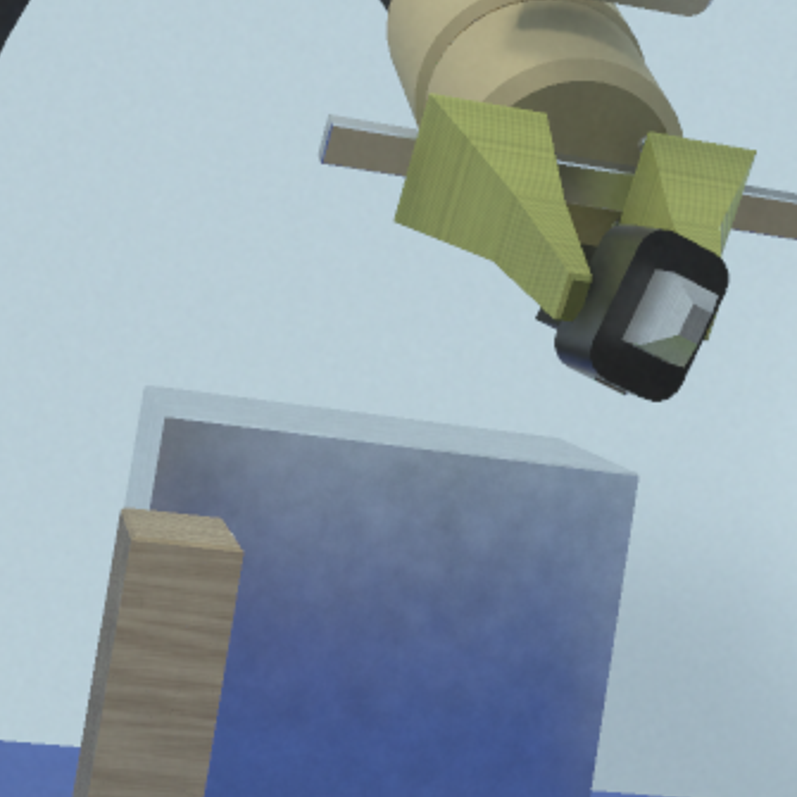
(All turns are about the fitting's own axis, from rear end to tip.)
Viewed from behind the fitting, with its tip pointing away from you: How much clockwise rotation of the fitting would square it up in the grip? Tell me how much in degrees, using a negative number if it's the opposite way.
17.7
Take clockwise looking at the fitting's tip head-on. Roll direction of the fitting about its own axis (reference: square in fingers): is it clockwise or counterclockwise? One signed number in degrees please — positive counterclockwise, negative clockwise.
-17.7
